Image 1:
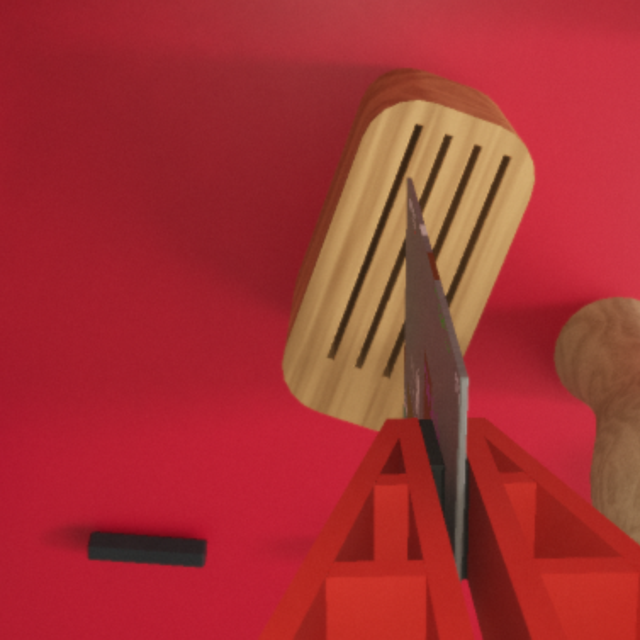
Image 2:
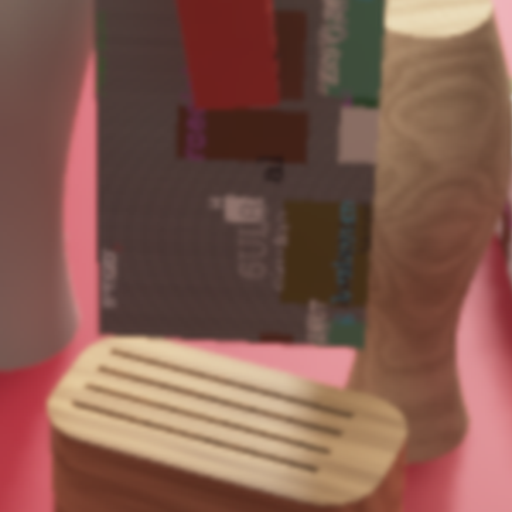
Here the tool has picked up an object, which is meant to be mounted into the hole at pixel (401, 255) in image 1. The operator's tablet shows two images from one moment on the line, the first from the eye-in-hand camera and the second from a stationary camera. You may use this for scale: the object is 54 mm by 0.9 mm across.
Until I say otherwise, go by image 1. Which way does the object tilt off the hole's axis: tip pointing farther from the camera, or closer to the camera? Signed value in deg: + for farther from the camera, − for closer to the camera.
-0.9
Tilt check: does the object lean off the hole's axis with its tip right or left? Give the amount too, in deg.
1.2 deg left
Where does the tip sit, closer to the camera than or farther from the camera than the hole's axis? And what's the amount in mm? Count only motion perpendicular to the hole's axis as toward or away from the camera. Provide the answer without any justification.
4.9 mm farther
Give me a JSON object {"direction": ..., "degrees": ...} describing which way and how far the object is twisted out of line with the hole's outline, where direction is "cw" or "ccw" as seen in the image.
{"direction": "ccw", "degrees": 19.7}
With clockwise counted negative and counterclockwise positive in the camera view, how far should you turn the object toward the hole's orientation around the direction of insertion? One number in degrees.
-19.7°
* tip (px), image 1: (407, 311)
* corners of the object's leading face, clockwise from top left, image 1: (406, 184), (411, 184), (407, 430), (403, 430)
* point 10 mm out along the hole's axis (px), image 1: (403, 271)
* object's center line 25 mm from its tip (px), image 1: (417, 366)
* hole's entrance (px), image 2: (206, 418)
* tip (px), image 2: (231, 342)
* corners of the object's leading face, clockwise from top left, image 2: (104, 334), (357, 347), (357, 350), (104, 337)
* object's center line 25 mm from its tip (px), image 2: (233, 239)
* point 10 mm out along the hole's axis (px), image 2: (206, 380)
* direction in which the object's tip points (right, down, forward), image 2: [-0.04, 0.76, 0.65]
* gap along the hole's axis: 19.7 mm
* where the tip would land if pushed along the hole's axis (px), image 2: (230, 418)
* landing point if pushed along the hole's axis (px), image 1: (402, 278)
